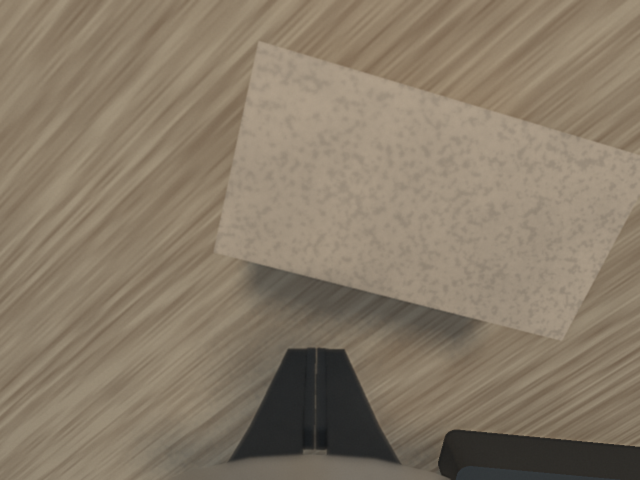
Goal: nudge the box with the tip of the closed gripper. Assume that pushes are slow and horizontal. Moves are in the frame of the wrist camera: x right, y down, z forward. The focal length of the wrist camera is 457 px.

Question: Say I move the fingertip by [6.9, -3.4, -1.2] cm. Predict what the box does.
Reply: It slides, and turns counterclockwise by about 30° (seen from above).

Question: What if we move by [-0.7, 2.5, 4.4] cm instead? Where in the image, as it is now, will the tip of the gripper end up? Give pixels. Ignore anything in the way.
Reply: [297, 395]

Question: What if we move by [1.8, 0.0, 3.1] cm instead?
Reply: [369, 333]

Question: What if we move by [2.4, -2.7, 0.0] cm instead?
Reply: [405, 255]

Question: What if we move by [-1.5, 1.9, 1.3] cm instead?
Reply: [266, 410]

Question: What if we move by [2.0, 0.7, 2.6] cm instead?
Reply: [379, 357]

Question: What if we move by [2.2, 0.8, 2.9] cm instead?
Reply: [382, 359]
